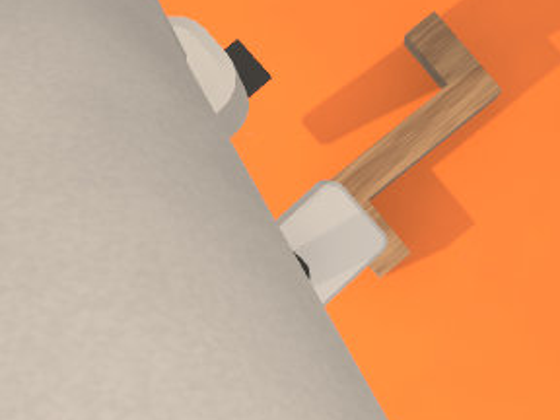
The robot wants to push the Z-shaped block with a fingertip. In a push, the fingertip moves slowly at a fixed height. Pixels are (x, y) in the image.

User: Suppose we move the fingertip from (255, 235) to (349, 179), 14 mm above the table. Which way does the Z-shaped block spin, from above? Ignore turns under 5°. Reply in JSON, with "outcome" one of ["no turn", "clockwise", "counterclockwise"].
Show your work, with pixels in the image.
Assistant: In the image, it goes mostly right.
The center of mass is at (407, 144).
The push's line passes through the center of mass.
Pushing right, through the center of mass, slides it with almost no turn.
Answer: {"outcome": "no turn"}
